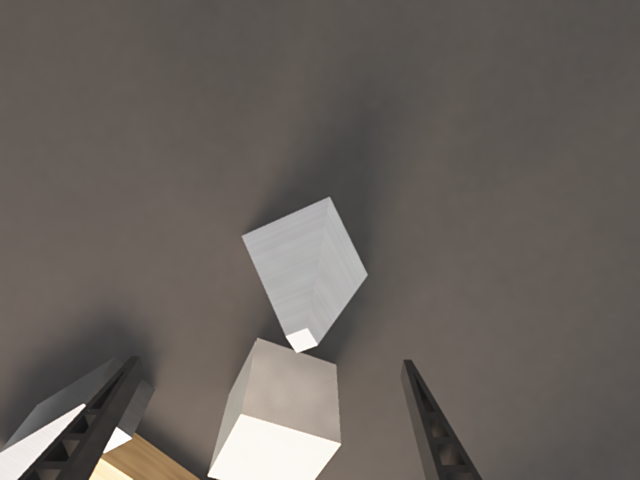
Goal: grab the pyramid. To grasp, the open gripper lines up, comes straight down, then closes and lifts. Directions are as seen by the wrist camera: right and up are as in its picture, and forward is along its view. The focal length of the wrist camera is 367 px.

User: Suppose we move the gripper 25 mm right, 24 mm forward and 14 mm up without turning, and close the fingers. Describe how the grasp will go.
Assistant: It slips out as the fingers close.

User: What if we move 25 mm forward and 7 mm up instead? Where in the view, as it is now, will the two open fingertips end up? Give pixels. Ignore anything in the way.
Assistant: [170, 327] and [388, 330]

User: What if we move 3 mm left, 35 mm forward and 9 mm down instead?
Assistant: [172, 359] and [377, 362]

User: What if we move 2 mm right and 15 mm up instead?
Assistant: [148, 322] and [408, 326]

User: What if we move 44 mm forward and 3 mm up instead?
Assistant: [187, 327] and [381, 330]
